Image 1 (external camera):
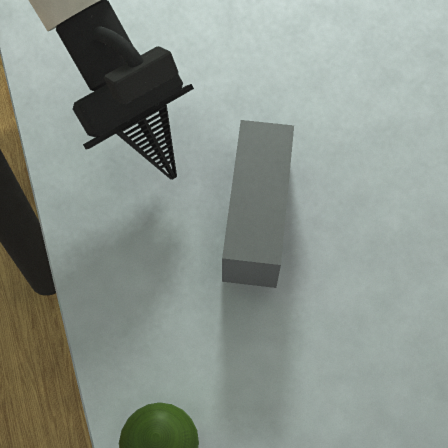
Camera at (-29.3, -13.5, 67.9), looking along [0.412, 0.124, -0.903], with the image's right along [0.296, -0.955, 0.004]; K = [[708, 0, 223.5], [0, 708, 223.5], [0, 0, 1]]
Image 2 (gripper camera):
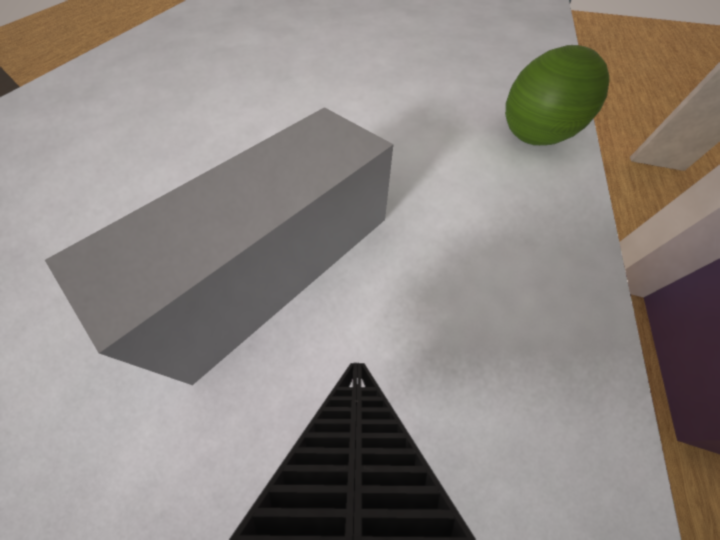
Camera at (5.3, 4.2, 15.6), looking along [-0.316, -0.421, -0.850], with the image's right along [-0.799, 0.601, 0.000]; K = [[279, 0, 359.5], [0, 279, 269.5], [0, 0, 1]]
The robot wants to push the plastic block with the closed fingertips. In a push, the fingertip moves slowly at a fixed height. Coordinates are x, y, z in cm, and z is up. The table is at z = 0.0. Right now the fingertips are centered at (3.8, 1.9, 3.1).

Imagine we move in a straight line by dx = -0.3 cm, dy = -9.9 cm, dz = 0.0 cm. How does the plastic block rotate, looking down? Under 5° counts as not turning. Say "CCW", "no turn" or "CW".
no turn

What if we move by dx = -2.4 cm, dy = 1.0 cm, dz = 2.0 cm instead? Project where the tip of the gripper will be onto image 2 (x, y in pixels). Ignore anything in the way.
(422, 342)

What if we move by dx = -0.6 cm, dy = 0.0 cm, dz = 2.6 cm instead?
(369, 343)

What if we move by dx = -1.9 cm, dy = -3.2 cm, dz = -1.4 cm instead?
(350, 304)

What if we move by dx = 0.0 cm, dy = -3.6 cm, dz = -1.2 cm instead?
(316, 317)
